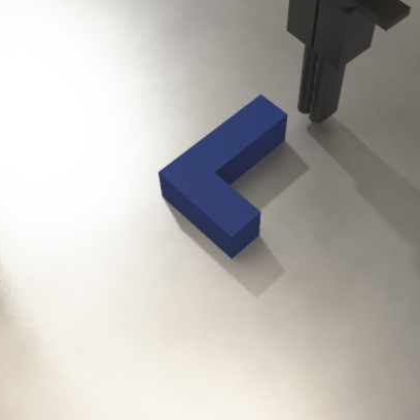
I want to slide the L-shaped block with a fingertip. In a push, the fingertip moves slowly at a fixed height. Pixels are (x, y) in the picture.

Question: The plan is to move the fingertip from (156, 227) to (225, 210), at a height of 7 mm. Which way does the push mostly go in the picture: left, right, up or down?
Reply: right

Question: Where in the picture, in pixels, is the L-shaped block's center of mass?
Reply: (224, 173)

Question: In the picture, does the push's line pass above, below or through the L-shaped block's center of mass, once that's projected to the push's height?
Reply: Below it

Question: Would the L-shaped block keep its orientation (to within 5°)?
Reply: No.
